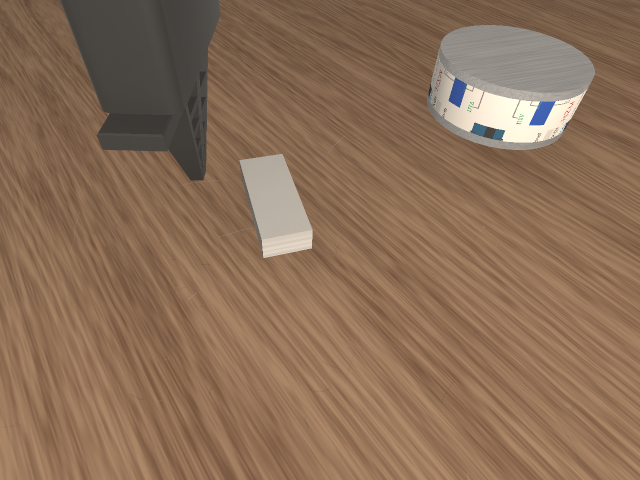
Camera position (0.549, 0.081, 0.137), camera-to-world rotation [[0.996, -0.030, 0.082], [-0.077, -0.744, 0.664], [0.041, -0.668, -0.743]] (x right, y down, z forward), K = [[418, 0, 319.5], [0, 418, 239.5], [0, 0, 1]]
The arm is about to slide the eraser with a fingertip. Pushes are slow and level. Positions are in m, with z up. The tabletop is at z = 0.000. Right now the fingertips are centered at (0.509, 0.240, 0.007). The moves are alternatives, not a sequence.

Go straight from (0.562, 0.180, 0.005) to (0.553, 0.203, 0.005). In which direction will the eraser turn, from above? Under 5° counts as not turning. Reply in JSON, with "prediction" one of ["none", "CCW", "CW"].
{"prediction": "none"}

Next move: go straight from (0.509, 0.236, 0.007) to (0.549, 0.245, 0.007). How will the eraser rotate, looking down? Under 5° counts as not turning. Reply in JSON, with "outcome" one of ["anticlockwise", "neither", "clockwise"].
{"outcome": "clockwise"}

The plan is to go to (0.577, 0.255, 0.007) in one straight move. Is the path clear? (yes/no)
no

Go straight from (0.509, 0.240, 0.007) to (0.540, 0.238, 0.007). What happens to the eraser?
It slides, and turns clockwise by about 20° (seen from above).

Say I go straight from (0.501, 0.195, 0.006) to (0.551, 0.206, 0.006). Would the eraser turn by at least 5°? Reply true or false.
true

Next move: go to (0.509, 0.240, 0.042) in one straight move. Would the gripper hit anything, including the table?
No.

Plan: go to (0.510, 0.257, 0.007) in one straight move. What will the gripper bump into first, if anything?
Nothing

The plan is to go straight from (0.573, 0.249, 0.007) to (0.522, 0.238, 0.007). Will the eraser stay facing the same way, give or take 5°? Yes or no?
No

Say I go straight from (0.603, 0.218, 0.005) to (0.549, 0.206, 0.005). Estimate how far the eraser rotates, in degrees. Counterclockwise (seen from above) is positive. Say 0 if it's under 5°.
-23

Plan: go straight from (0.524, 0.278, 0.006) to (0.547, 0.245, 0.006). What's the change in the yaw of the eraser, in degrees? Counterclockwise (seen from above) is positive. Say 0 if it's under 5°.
-13

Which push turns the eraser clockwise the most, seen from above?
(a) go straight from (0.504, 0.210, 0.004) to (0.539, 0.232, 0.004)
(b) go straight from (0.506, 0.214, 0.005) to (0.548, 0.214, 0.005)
(a)

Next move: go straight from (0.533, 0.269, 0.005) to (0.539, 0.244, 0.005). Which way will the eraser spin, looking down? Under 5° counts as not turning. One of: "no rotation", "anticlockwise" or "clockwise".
no rotation

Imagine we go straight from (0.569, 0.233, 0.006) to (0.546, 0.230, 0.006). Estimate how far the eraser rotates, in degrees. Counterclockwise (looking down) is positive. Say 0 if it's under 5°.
15

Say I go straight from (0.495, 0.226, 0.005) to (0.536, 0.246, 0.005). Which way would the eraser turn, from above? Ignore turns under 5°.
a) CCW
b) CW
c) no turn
b
